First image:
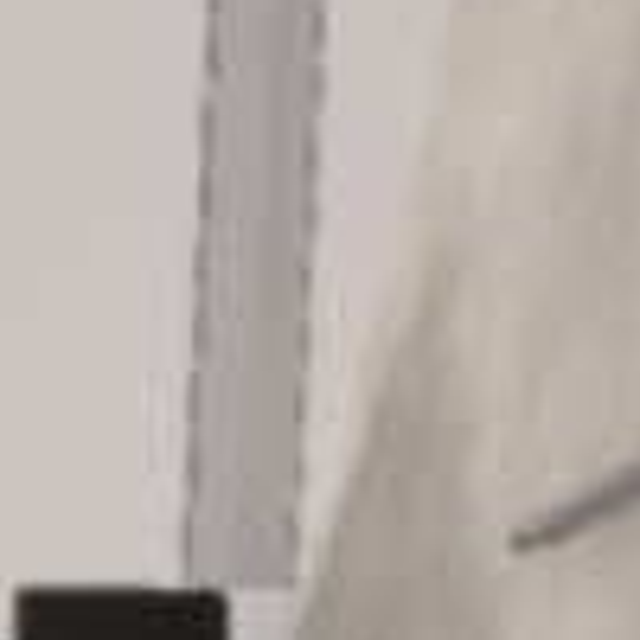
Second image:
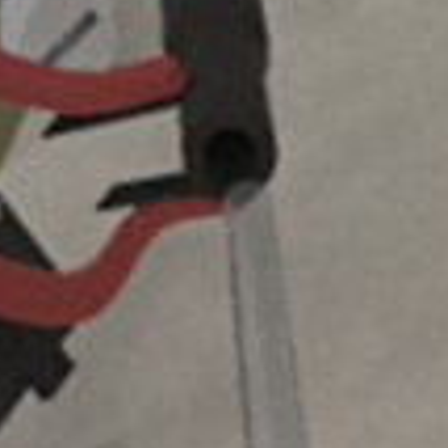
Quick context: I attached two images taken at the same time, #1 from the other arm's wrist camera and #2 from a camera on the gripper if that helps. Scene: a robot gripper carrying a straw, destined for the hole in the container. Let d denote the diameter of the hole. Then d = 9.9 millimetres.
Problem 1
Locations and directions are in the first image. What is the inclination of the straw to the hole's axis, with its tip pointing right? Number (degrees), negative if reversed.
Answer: -1

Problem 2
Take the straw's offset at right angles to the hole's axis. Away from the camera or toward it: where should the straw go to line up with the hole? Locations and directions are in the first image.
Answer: Away from it

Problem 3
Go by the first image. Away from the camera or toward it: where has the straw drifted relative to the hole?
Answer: Toward it

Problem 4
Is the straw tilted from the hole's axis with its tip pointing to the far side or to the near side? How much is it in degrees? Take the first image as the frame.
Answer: 1 deg to the far side
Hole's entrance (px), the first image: (122, 589)
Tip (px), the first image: (238, 588)
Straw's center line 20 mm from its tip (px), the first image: (252, 311)
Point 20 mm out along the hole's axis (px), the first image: (130, 316)
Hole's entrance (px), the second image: (230, 157)
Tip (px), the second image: (248, 205)
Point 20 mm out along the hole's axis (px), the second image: (237, 215)
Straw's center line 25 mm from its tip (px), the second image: (257, 283)
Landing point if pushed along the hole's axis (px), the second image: (248, 204)
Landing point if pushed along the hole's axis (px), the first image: (238, 591)

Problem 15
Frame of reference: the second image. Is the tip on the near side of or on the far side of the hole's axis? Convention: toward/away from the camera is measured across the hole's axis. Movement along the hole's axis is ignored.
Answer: Far side
